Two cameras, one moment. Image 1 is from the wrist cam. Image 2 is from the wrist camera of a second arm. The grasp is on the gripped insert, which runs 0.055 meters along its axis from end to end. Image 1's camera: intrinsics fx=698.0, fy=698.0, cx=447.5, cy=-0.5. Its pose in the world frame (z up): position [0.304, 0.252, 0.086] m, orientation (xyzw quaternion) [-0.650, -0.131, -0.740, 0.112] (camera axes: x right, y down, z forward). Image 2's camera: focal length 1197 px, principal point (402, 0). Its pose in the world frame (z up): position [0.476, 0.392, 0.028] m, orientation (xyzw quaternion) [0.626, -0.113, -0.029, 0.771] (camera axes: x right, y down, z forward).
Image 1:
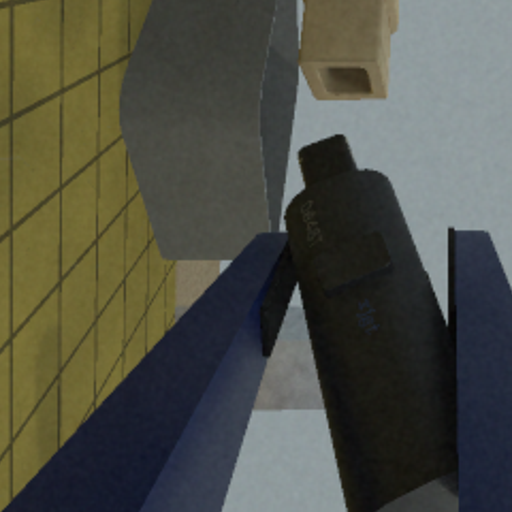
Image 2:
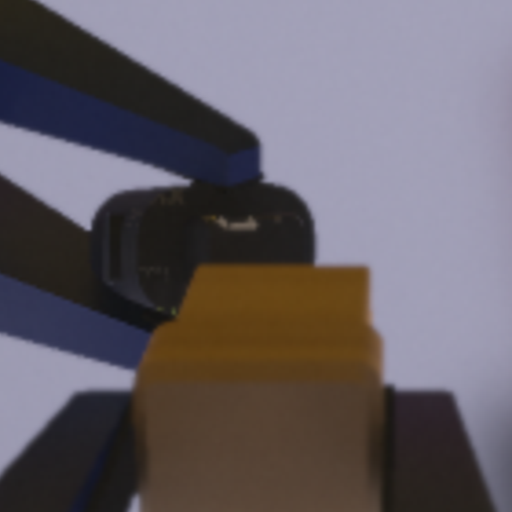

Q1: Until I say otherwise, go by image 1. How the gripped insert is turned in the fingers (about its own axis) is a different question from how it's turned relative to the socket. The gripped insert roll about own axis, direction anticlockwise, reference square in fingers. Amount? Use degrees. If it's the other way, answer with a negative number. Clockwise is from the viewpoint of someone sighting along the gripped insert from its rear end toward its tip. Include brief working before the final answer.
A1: Across its tip, its midline runs from (305, 171) to (351, 153)
Square in the fingers, that would run from (304, 169) to (351, 155)
So it's rolled about 8° anticlockwise
So: 8

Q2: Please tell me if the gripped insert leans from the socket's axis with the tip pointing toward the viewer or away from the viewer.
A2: away

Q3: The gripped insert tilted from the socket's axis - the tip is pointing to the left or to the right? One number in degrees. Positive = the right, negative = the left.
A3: -16

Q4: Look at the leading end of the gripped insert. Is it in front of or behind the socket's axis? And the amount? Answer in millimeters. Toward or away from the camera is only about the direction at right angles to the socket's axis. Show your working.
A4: Image 1: tip at (328, 162), socket at (345, 81)
Image 2: tip at (257, 252), socket at (285, 328)
Let g be the gap along the axis, d the offset away from image 1's camera, and s the offset to the right in image 1
s ≈ -1.9 mm
In image 1 it looks 13.6 mm out along the axis: 0.92 g + 0.4 d = 13.6
In image 2 it looks -5.0 mm across the axis (right is positive): 0.93 d + 0.37 s = -5.0
Solving: g = 16.8 mm, d = -4.6 mm
So: 4.6 mm in front

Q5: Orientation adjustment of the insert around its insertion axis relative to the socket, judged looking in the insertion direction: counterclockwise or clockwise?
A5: clockwise

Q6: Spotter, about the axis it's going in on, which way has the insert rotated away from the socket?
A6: Counterclockwise
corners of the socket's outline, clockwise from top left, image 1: (316, 68), (365, 67), (372, 94), (327, 94)
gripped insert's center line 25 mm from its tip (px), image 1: (366, 289)
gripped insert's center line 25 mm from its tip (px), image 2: (207, 246)
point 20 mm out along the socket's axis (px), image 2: (300, 249)
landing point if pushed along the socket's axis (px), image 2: (237, 319)
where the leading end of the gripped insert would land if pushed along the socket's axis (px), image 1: (335, 71)

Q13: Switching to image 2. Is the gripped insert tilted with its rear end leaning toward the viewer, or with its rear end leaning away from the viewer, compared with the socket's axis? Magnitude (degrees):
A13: 27 degrees away

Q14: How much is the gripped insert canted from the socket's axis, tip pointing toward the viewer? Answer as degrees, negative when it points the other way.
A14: 27

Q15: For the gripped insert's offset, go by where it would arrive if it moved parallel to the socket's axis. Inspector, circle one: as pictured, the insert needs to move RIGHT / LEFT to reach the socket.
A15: Right
